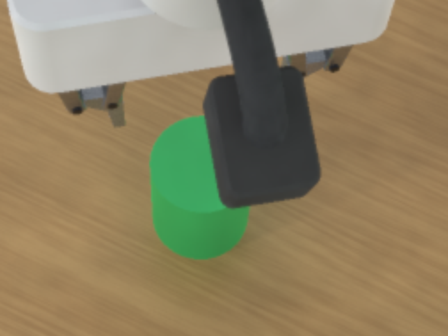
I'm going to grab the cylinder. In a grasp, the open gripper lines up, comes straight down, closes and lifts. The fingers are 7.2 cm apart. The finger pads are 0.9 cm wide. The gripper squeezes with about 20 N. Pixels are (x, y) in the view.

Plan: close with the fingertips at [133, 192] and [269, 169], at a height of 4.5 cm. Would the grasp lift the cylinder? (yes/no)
yes
